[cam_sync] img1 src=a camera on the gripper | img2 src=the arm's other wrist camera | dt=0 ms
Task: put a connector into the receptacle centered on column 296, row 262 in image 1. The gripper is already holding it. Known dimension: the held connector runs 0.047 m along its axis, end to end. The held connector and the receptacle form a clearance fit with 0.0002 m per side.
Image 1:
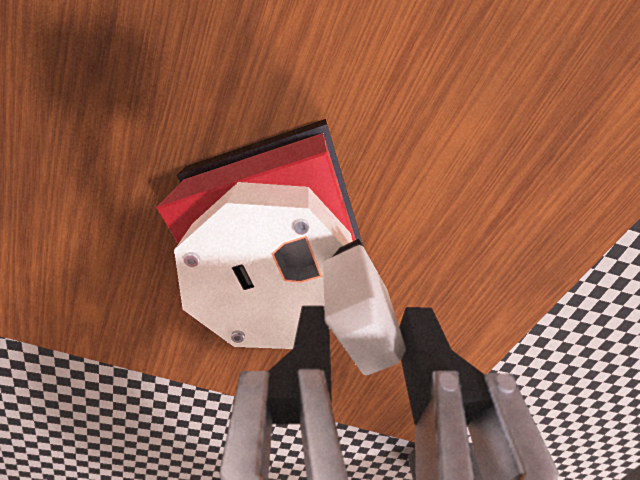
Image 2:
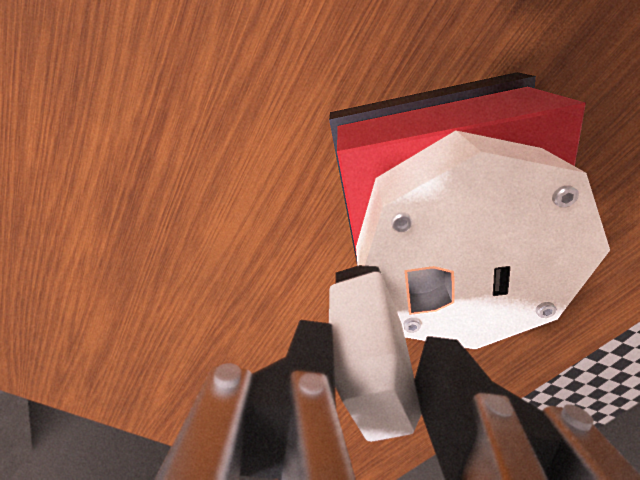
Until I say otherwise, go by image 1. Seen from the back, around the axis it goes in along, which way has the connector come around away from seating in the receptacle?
Counterclockwise

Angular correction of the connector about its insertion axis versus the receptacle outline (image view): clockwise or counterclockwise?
clockwise
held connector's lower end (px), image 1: (352, 263)
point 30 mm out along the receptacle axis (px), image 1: (293, 309)
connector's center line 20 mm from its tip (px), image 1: (358, 292)
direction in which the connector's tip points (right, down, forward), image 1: [-0.02, -0.48, 0.88]
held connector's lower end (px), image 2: (364, 286)
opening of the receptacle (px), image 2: (430, 290)
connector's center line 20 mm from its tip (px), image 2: (369, 328)
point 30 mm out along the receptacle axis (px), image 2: (455, 360)
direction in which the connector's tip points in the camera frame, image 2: [0.04, -0.52, 0.85]
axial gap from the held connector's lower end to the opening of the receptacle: 1.5 mm
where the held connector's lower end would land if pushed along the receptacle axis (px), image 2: (364, 283)
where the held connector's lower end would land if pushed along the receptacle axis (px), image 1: (352, 261)
